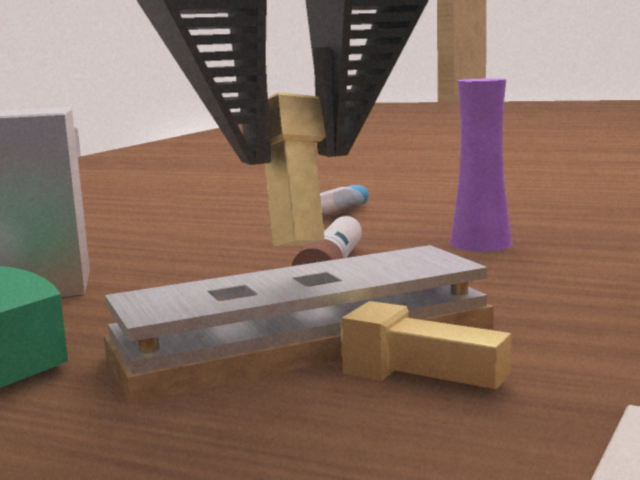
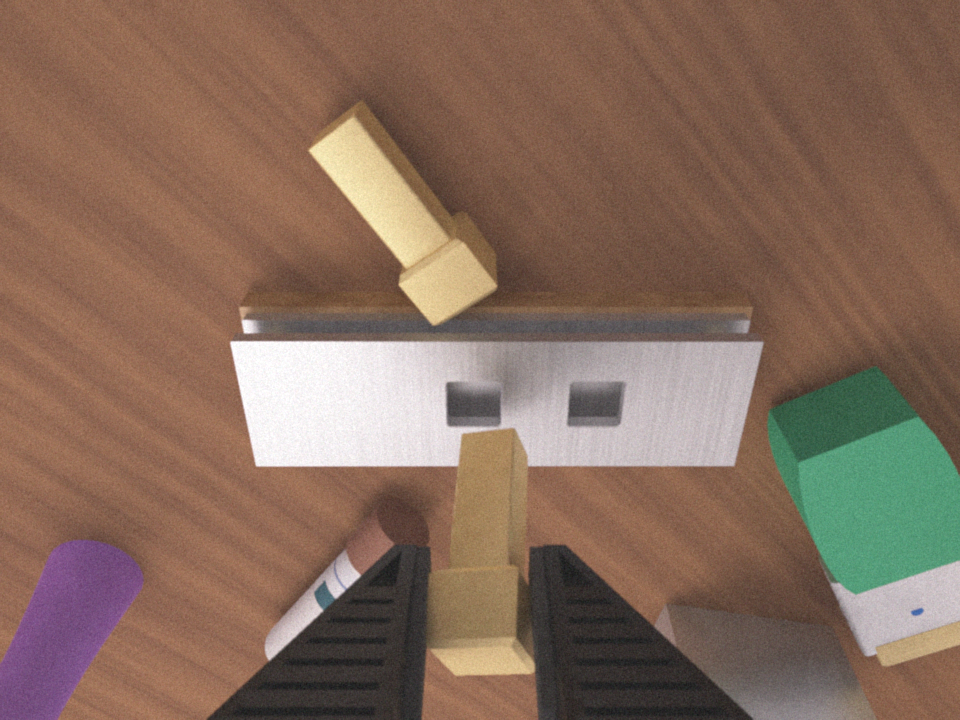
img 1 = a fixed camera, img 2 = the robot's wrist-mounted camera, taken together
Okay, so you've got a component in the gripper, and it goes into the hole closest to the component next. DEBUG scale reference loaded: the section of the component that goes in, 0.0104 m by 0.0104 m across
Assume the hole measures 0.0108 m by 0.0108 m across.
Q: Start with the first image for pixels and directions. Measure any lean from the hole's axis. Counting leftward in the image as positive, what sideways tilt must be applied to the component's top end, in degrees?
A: -3°
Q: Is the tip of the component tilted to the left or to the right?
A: The tip is tilted to the right.
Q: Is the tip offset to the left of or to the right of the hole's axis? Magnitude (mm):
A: 4.4 mm left
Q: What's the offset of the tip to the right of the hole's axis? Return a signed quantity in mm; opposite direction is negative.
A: -4.4
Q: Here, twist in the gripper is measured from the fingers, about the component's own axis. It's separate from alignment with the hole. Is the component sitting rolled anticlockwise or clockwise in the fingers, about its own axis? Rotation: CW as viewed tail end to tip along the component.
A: anticlockwise
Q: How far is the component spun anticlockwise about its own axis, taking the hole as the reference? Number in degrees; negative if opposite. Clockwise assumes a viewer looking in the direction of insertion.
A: +16
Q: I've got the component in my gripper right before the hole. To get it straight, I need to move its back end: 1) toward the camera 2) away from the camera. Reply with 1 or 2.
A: 1
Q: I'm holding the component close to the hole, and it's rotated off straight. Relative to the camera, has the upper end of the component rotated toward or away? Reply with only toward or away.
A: away
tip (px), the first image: x=298, y=243
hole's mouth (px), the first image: x=316, y=278
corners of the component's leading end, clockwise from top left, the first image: x=272, y=246, x=295, y=240, x=325, y=239, x=302, y=244
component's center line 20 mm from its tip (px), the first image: x=291, y=170
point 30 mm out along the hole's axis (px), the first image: x=312, y=169
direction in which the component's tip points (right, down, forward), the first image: [0.11, 0.99, -0.09]
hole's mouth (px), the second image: x=473, y=404
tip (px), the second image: x=495, y=445
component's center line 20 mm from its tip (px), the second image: x=488, y=544
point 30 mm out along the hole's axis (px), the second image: x=472, y=512
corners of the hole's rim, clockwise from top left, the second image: x=446, y=382, x=501, y=382, x=500, y=426, x=447, y=426
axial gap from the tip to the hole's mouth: 10.2 mm
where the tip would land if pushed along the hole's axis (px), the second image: x=494, y=412
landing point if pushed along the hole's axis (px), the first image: x=300, y=279
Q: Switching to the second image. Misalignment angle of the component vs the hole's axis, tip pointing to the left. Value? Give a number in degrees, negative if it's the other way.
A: -4
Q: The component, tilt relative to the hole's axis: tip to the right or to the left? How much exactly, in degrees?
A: 4 deg right
